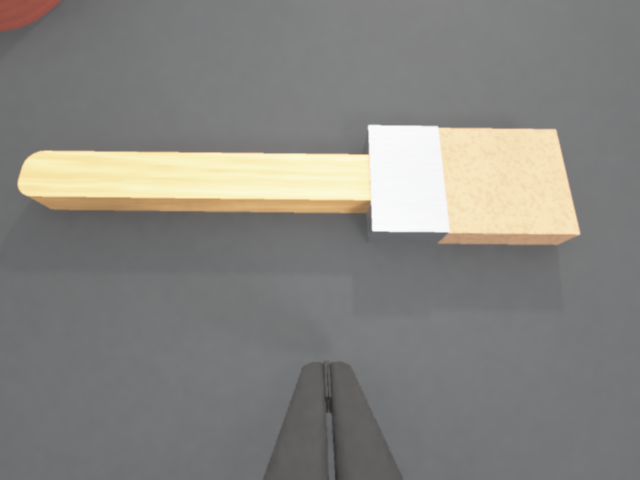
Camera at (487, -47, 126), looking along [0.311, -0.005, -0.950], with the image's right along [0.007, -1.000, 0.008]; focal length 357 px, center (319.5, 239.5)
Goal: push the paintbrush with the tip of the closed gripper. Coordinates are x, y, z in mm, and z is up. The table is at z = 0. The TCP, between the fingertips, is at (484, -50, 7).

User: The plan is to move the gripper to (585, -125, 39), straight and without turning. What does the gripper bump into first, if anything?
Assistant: Nothing
